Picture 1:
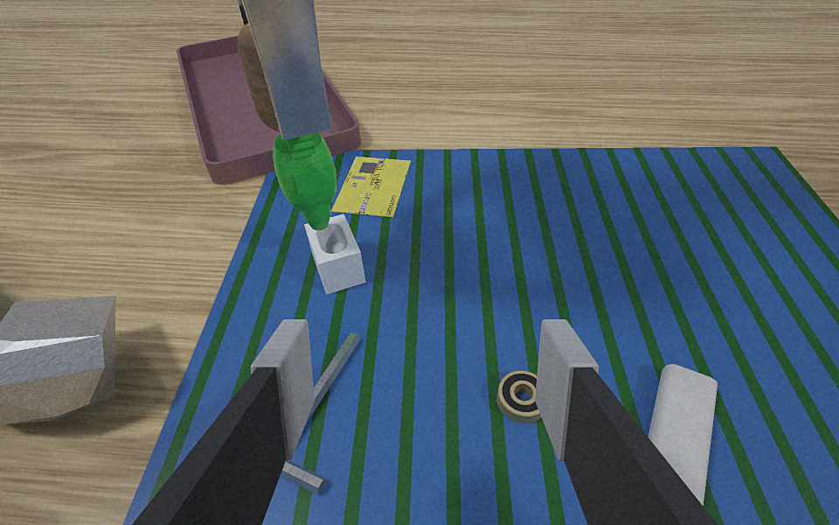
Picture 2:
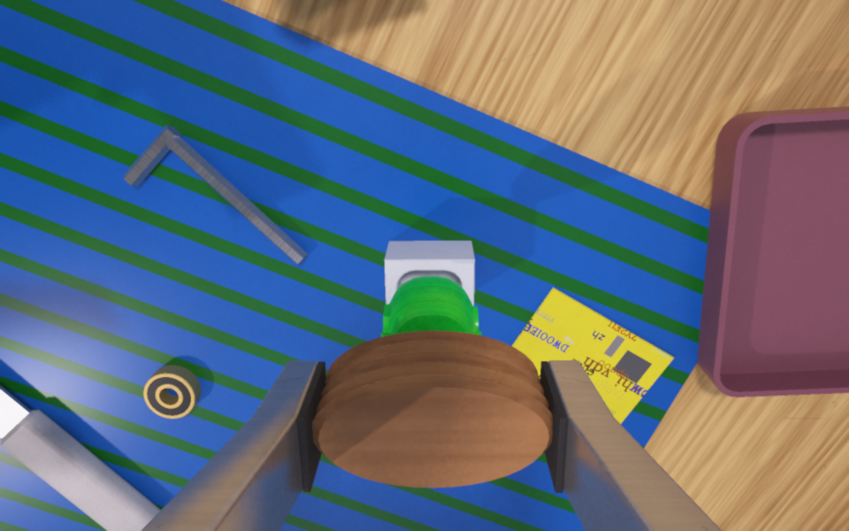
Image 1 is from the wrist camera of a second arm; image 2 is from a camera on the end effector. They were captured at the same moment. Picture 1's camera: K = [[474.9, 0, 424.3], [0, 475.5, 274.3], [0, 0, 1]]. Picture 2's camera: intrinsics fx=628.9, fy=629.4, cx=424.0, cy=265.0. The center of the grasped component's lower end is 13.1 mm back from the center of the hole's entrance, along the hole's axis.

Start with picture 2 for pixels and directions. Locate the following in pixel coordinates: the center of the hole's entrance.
(429, 288)

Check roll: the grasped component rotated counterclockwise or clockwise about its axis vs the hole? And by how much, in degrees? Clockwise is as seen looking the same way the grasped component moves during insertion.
0°

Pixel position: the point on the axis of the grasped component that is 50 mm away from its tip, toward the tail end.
(431, 354)

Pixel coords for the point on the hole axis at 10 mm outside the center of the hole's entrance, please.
(429, 298)

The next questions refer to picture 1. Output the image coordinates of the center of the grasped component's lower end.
(318, 220)

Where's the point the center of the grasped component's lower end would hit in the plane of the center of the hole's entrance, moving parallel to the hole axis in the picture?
(322, 239)

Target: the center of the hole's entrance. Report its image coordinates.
(331, 237)

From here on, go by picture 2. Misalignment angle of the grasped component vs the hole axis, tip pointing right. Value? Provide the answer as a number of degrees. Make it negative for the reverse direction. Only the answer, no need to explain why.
-1

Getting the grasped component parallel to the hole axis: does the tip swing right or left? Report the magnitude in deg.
Right, 1°

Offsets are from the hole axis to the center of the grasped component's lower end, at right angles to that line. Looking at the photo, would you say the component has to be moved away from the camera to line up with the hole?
Yes

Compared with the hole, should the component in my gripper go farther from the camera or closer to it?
It should go farther from the camera.

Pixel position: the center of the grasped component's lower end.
(429, 289)

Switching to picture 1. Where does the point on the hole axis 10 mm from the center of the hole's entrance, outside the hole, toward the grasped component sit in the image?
(328, 223)

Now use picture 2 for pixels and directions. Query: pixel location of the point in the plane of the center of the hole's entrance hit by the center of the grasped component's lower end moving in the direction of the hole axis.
(430, 276)

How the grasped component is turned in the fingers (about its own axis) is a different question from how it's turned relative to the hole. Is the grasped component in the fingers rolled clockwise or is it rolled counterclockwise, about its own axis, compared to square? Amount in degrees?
0°

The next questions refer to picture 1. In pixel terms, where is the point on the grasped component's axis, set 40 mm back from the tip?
(301, 153)
